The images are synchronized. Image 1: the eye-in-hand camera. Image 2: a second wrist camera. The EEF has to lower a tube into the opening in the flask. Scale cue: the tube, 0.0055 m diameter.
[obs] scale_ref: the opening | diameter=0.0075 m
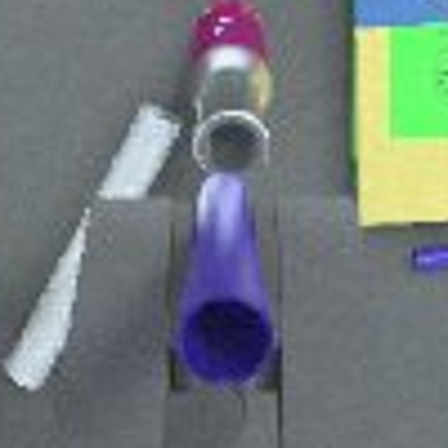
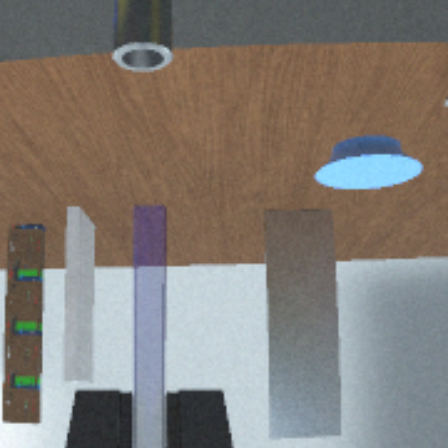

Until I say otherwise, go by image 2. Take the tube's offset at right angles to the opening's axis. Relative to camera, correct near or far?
Near
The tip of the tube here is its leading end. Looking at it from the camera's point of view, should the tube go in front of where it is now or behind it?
front
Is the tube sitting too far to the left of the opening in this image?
No
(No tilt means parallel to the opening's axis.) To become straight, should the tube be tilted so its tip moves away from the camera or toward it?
It should be tilted so its tip moves away from the camera.
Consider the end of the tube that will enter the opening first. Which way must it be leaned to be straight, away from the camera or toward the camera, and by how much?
Away from the camera, 12°
